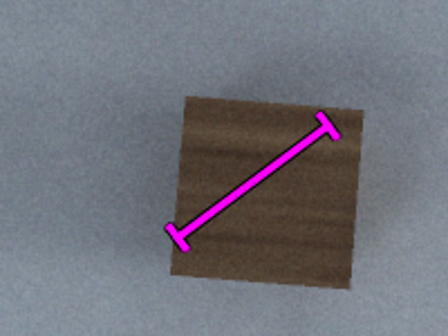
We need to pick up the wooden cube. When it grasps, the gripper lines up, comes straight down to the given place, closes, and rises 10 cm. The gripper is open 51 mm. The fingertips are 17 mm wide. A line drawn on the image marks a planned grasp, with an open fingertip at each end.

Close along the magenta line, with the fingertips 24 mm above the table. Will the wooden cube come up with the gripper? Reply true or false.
false
